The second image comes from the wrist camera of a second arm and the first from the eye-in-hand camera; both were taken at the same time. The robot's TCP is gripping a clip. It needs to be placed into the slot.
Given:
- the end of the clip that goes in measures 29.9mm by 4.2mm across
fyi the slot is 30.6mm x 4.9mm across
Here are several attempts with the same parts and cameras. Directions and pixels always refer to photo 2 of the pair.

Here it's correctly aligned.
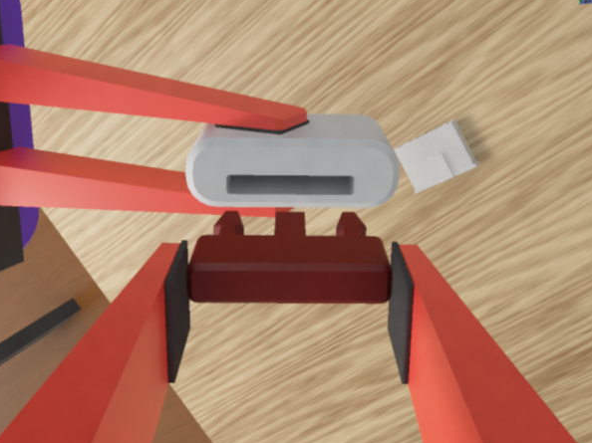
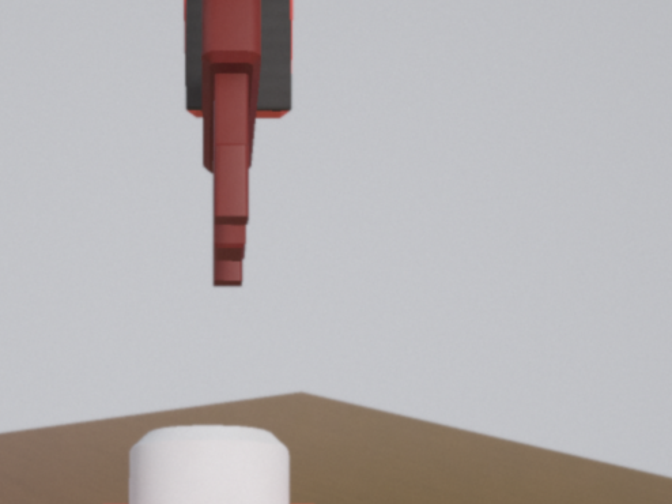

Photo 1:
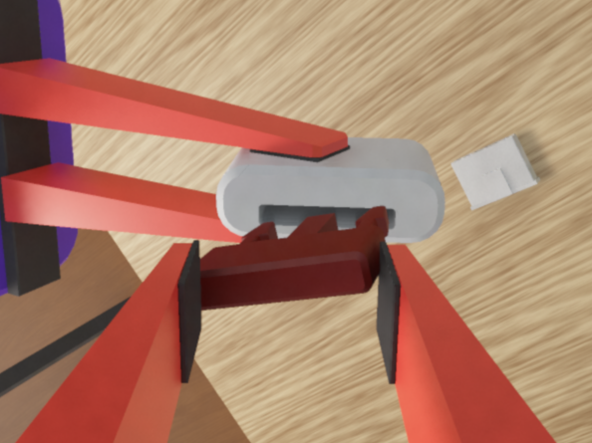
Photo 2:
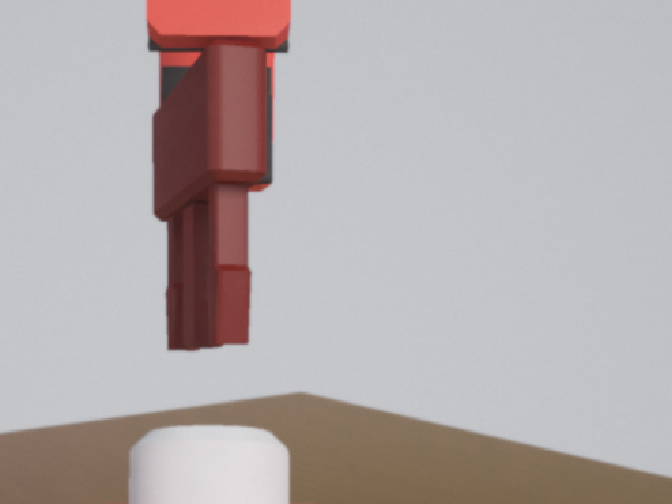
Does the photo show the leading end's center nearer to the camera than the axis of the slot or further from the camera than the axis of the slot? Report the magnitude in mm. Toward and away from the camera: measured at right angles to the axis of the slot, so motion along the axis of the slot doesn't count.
nearer, 0.1 mm
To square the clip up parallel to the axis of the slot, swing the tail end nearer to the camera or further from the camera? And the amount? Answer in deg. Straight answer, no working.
further, 13°
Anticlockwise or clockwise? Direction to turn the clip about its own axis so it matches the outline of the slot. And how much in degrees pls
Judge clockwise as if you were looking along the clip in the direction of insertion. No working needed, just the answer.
clockwise, 14°
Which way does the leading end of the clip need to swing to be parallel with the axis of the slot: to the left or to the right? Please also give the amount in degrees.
0°
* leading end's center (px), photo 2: (204, 347)
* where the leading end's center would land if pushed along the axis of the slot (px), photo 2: (203, 459)

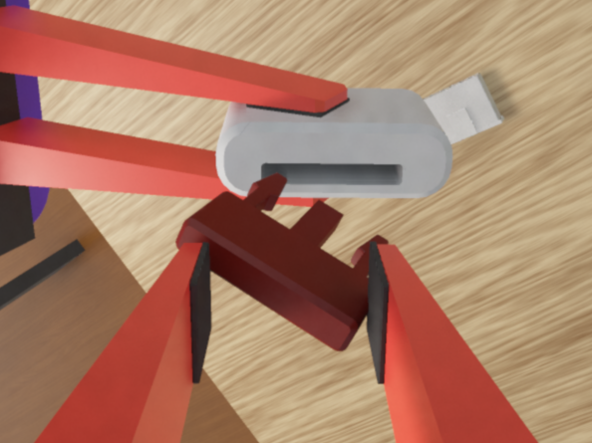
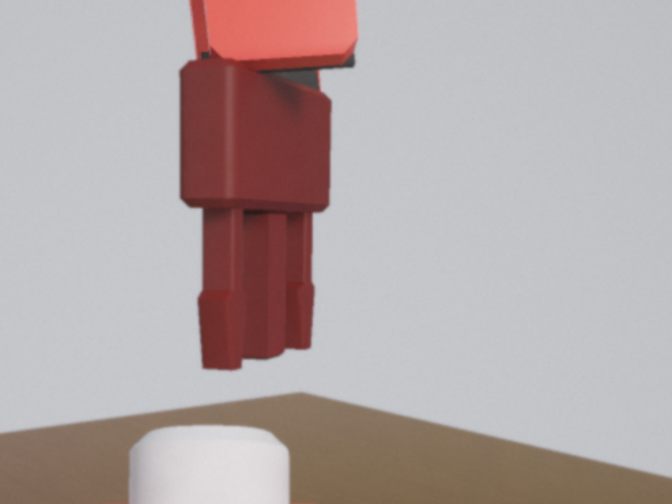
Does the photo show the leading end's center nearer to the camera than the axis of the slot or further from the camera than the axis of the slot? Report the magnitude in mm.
nearer, 1.2 mm
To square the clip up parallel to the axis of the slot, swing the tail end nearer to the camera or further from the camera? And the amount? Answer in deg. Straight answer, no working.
further, 21°
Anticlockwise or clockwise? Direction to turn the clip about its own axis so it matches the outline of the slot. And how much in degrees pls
anticlockwise, 25°
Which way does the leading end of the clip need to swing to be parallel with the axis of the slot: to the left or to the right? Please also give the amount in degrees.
0°
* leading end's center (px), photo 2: (261, 357)
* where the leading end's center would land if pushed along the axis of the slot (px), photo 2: (261, 458)

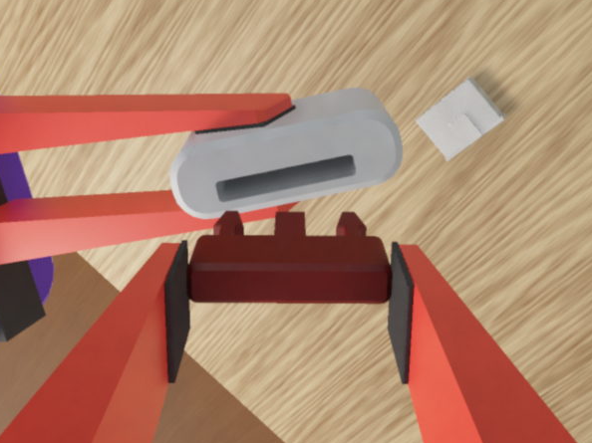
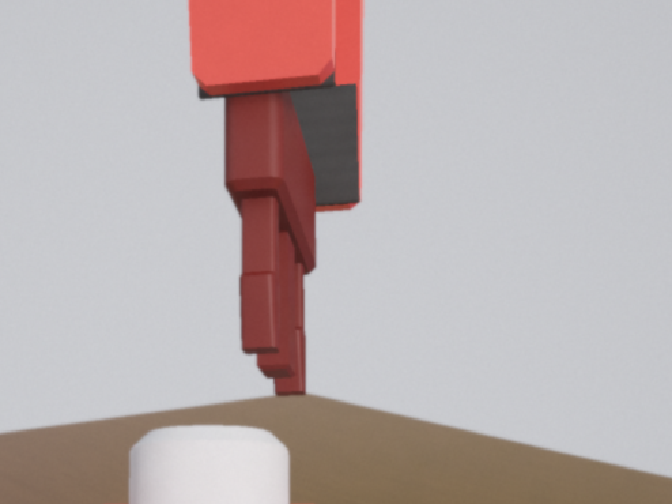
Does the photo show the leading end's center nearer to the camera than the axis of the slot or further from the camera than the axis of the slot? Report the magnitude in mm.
0.0 mm
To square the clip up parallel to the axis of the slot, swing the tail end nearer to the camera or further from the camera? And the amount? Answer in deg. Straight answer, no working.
0°
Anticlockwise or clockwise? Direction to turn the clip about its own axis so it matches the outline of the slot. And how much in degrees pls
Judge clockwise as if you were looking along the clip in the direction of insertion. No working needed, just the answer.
anticlockwise, 13°
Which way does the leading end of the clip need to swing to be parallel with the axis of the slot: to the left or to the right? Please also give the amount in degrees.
0°
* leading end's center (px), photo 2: (276, 374)
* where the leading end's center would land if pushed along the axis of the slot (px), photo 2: (277, 459)

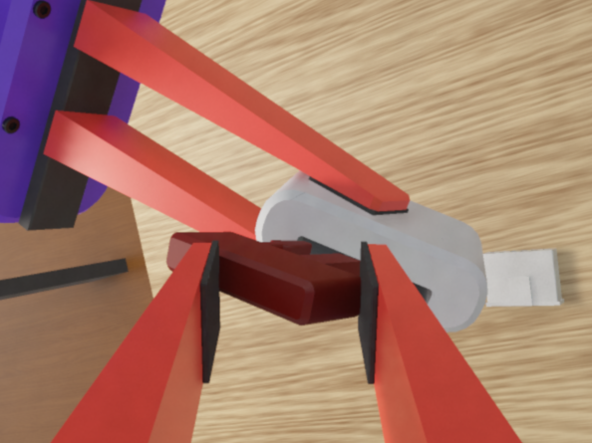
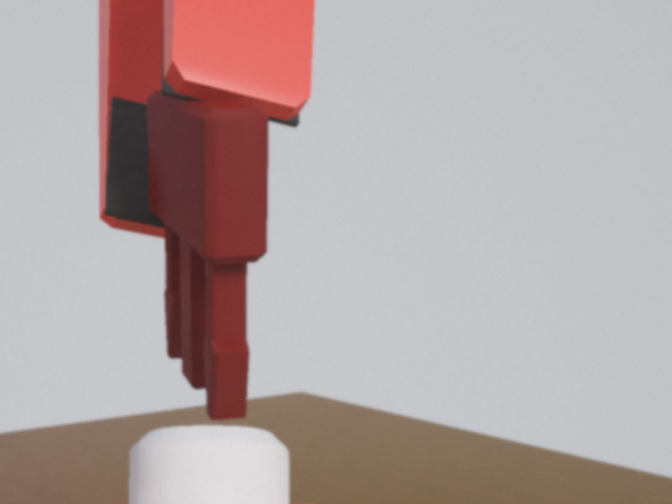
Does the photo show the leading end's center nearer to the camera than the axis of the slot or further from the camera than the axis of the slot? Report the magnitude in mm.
nearer, 2.6 mm
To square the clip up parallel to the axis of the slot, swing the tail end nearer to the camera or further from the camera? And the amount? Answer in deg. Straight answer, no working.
further, 31°
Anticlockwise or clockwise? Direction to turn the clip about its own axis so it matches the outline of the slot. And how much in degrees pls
clockwise, 13°
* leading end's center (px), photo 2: (203, 382)
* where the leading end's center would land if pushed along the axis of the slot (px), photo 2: (202, 456)
